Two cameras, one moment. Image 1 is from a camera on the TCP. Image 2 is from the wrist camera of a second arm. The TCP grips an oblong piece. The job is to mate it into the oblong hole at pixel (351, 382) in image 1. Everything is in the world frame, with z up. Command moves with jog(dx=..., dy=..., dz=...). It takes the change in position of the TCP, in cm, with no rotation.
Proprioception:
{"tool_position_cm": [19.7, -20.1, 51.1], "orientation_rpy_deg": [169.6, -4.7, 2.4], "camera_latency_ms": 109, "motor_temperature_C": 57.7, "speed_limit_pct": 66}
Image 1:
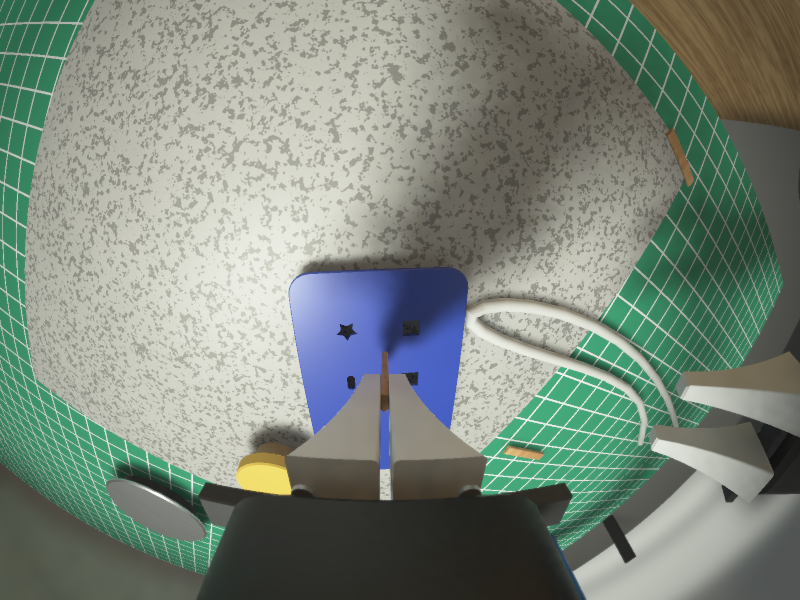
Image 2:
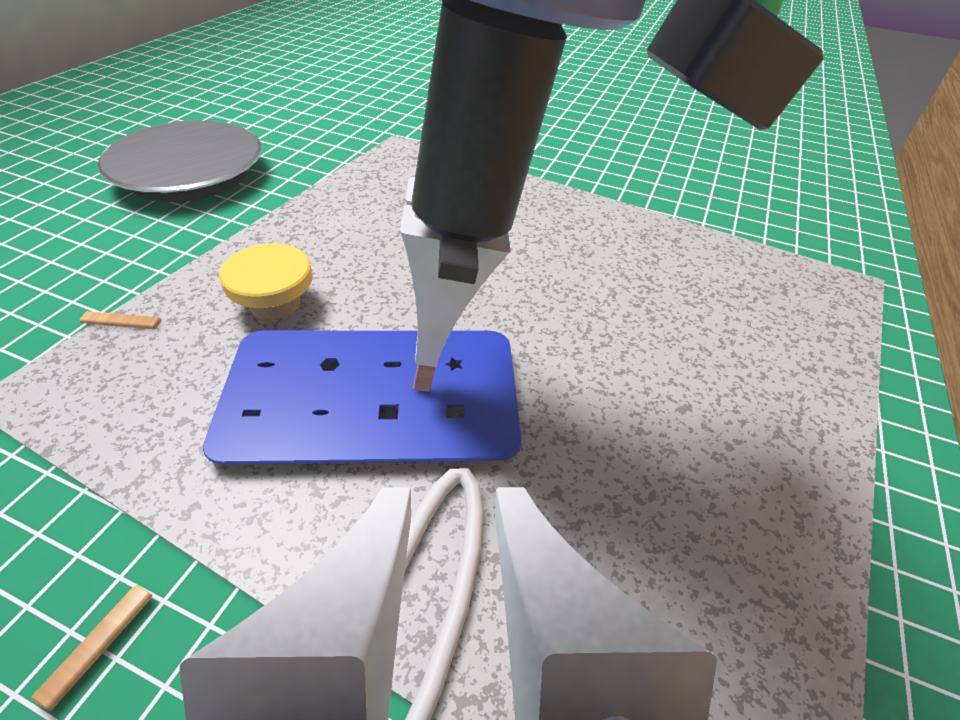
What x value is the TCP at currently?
19.7
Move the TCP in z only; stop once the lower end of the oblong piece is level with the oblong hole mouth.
jog(dx=0.0, dy=0.0, dz=-0.1)
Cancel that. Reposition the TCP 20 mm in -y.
jog(dx=0.0, dy=-2.0, dz=0.0)
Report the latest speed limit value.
66%
